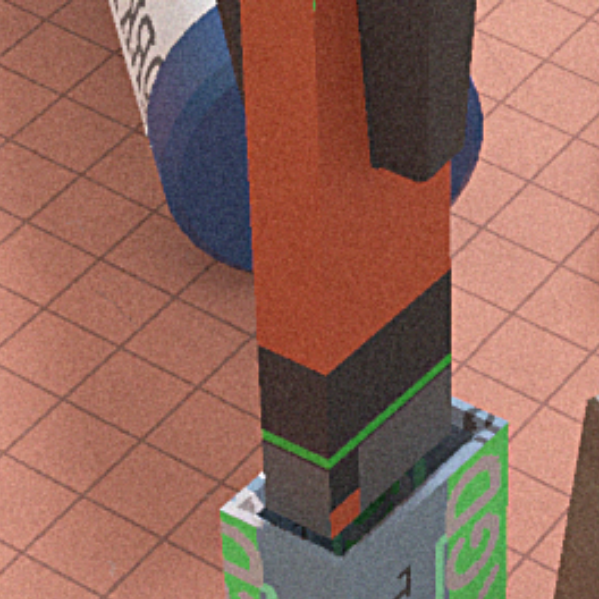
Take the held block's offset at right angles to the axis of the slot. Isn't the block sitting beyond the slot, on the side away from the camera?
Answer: No
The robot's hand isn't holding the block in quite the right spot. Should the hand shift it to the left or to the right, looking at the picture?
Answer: It should shift it to the right.
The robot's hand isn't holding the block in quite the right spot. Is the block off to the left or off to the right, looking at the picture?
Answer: It's off to the left.
